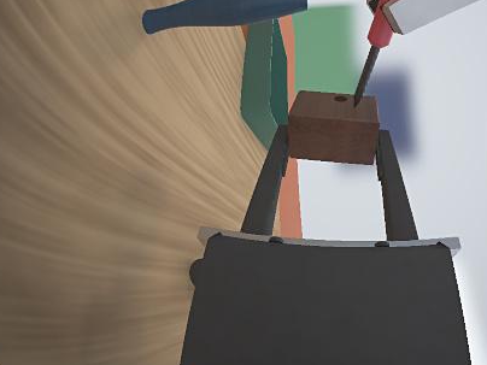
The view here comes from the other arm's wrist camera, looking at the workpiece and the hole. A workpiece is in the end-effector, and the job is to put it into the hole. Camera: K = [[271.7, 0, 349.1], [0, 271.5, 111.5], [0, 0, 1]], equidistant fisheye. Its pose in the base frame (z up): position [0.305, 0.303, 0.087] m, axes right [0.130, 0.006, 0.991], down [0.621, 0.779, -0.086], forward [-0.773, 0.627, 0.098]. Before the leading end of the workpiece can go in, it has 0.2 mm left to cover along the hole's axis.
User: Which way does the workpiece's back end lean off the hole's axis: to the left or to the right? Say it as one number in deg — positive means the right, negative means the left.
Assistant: +12.4

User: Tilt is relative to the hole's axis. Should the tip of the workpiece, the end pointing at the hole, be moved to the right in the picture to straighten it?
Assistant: Yes

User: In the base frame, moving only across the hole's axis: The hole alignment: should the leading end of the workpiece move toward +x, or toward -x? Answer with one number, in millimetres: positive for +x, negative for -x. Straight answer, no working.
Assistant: -10

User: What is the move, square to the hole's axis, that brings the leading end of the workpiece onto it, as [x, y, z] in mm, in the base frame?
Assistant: [-9.6, 1.0, -5.5]

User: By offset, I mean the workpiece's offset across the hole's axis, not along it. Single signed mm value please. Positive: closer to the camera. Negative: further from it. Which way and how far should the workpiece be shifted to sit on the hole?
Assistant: -9

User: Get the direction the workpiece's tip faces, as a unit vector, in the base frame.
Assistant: [0.11, 0.94, -0.31]

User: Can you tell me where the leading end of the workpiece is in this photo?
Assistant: (354, 107)

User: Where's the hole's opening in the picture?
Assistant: (340, 98)

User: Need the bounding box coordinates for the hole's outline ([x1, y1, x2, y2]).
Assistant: [333, 95, 347, 101]

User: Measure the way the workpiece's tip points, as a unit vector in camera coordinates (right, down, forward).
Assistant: [-0.29, 0.83, 0.48]

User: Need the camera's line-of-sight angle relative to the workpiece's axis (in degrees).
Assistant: 62.6

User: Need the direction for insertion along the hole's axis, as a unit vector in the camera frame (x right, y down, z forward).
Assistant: [-0.08, 0.87, 0.48]

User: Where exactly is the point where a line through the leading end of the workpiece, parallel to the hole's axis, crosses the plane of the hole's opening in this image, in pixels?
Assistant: (354, 108)
